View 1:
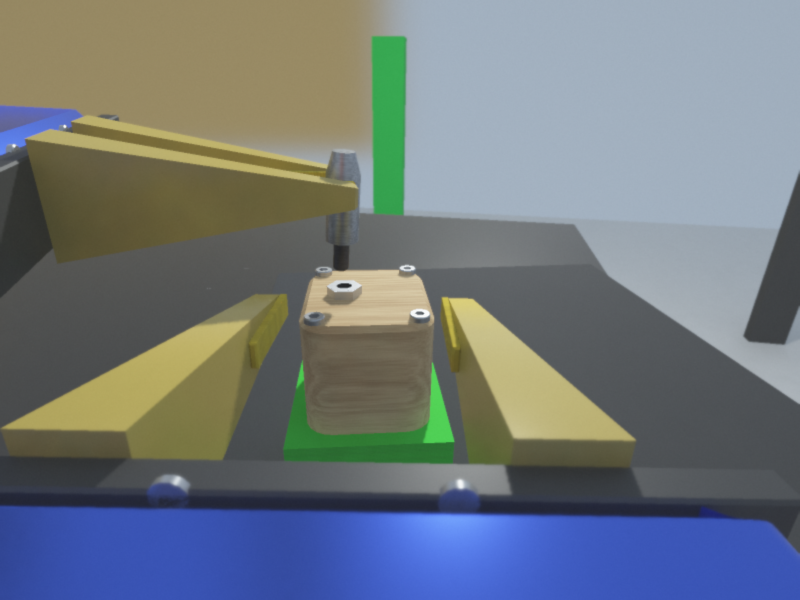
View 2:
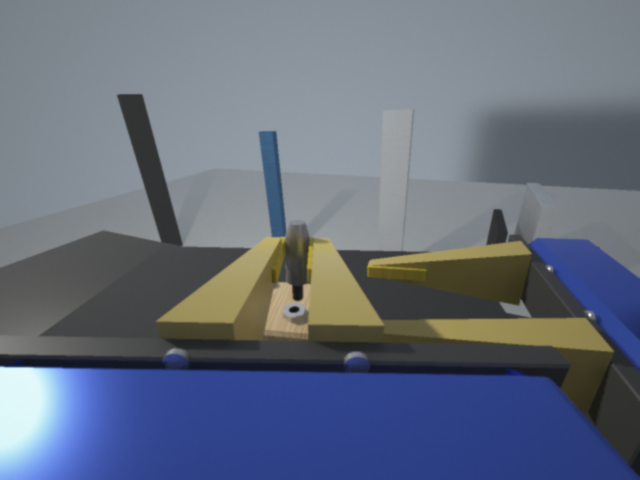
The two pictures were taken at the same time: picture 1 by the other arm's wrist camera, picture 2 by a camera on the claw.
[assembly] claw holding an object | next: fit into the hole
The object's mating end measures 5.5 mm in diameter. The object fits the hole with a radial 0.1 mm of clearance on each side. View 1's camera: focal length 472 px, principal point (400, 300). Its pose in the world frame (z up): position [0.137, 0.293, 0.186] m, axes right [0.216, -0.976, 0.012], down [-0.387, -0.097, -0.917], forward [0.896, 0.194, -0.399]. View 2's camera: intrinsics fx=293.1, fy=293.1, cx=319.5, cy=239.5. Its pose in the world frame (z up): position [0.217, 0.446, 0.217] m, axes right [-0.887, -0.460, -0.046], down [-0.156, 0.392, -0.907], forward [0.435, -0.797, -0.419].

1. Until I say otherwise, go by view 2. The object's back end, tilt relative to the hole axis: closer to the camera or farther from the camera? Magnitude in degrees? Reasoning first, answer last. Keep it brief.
If it were straight, the object would be seen about 54° from end-on
It's seen about 57° from end-on
Its back end leans 57 - 54 = 3° farther from the camera, so its tip points closer to the camera
Final answer: Farther, 3°
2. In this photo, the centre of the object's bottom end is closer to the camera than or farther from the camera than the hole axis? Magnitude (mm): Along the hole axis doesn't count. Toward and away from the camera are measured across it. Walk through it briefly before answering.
View 2: tip at (297, 299), hole at (294, 309)
View 1: tip at (340, 269), hole at (344, 285)
Let g be the gap along the axis, d the offset away from view 2's camera, and s the offset to the right in view 2
s ≈ 2.3 mm
In view 2 it looks 4.8 mm out along the axis: 0.79 g + 0.61 d - 0.01 s = 4.8
In view 1 it looks -1.0 mm across the axis (right is positive): 0.96 d + 0.27 s = -1.0
Solving: g = 7.4 mm, d = -1.7 mm
Final answer: Closer, 1.7 mm
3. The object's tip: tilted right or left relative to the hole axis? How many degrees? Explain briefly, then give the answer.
Tip at (297, 299)
30 mm back along its center line: (297, 243)
If it were straight, that would be at (292, 245)
The difference has a component of 5.0 px right
At about 2.19 px/mm, that's 5.0 / 2.19 = 2.3 mm
Its back end leans asin(2.3 / 30) = 4° that way, so its tip points left
Final answer: Left, 4°
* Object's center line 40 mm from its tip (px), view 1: (343, 152)
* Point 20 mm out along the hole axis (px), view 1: (342, 232)
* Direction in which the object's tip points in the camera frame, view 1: [-0.08, 0.89, 0.45]
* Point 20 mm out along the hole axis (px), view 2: (290, 276)
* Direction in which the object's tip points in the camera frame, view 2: [-0.02, 0.93, 0.37]
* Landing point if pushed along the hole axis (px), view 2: (298, 311)
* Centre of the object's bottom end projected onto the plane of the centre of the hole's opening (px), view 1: (341, 288)
